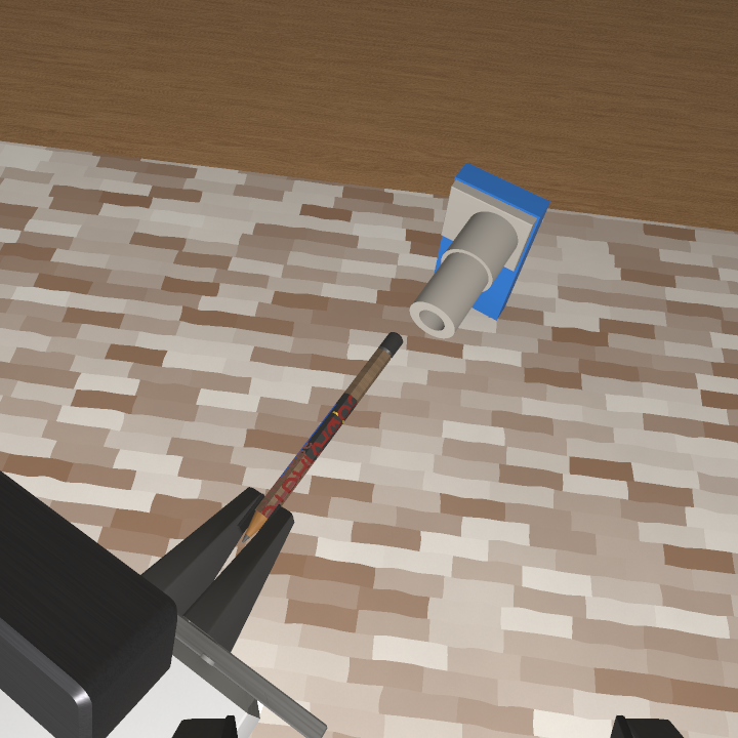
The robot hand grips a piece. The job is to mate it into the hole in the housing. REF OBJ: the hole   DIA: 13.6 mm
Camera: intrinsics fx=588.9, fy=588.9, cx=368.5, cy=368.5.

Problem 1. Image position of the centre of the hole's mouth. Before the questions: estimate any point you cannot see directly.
[431, 320]
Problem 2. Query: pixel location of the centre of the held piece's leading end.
[397, 336]
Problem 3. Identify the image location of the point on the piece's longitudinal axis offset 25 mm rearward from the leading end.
[364, 379]
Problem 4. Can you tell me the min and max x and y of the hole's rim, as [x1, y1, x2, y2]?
[419, 310, 444, 330]
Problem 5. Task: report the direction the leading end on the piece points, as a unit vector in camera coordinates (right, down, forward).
[0.55, -0.73, 0.39]
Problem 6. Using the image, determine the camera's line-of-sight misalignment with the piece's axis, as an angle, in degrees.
63
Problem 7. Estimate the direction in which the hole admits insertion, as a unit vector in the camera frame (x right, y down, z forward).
[0.54, -0.74, 0.41]
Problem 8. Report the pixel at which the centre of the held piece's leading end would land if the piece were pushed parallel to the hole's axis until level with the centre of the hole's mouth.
[425, 296]
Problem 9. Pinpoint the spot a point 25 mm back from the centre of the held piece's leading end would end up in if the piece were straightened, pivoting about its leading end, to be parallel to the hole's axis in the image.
[365, 380]
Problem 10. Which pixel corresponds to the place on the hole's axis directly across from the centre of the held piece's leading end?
[404, 359]
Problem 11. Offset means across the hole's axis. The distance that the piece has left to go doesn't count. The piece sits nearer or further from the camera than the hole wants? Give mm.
Nearer, 13.7 mm.
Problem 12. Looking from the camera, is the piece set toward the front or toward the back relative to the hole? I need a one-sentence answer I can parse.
It is set toward the front.
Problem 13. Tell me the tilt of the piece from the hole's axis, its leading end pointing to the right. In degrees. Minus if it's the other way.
1
